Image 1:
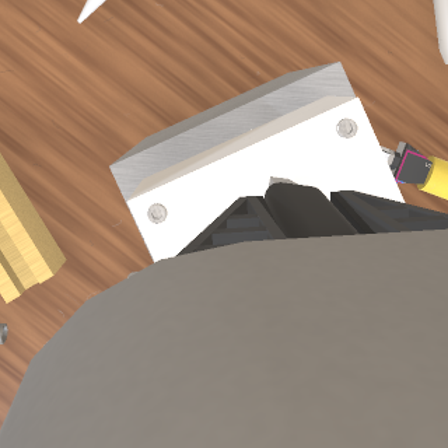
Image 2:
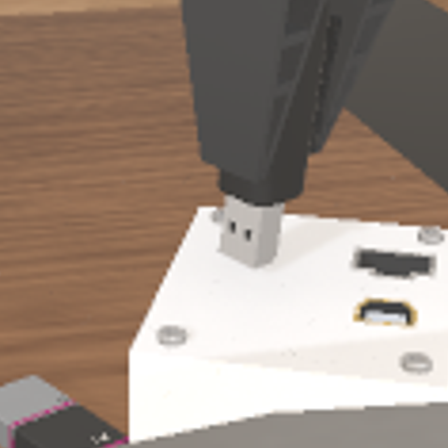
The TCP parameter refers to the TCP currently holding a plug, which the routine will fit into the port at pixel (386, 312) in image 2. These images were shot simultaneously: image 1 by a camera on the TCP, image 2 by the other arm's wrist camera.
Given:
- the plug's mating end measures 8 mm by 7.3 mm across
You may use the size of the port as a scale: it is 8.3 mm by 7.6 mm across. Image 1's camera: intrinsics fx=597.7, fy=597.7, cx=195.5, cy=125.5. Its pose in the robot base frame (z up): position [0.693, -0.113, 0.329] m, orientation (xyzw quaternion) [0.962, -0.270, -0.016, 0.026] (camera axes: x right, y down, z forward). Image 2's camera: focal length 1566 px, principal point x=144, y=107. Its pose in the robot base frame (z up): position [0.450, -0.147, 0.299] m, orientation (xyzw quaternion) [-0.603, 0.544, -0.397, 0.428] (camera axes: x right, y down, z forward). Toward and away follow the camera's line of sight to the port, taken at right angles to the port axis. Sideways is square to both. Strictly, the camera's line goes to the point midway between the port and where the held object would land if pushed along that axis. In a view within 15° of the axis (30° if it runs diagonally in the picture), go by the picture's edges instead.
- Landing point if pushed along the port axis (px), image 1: x=281, y=193

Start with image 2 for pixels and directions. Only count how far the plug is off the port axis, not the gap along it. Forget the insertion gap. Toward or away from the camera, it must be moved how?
Toward the camera

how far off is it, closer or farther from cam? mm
farther, 13.3 mm
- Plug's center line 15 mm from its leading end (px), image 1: x=294, y=213
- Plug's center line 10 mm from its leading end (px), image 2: x=257, y=202
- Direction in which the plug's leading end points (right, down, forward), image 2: [-0.11, 0.93, 0.34]

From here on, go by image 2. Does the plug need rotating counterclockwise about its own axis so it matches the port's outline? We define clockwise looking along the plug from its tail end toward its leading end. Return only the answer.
Yes
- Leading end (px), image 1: x=282, y=194
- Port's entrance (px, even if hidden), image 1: x=279, y=302
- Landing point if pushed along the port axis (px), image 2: x=249, y=268
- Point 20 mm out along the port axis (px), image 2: x=394, y=195
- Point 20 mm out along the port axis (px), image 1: x=291, y=336
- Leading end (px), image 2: x=250, y=256

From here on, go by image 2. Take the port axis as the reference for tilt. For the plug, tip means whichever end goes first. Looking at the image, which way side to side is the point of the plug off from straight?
Left

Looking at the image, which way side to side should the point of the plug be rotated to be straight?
Right

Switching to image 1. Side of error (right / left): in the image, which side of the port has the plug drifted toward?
Right

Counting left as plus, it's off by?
-11.6 mm
